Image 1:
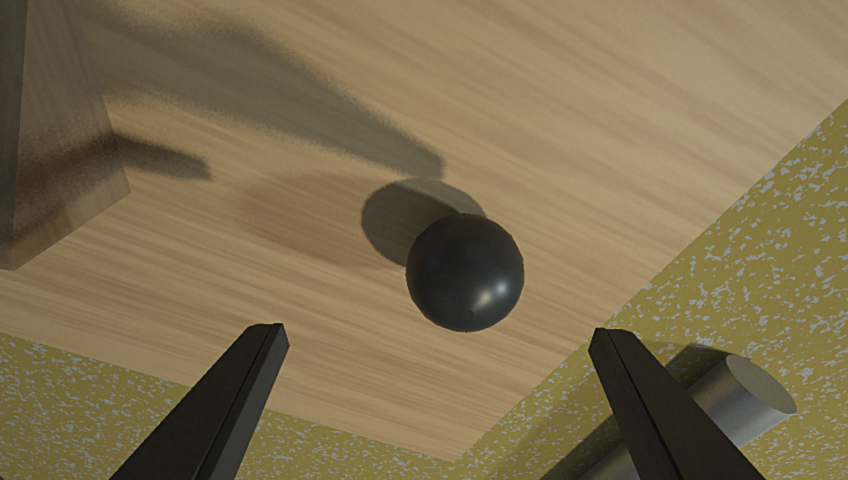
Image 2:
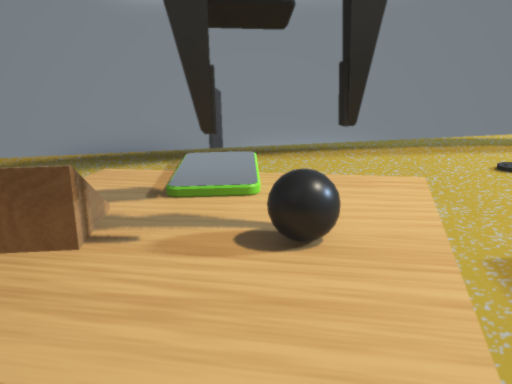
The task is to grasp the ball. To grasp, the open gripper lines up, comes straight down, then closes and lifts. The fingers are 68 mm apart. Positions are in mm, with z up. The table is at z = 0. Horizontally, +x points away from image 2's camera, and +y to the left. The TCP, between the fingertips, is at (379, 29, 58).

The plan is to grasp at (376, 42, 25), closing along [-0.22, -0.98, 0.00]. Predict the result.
A finger hits the ball on the way in.
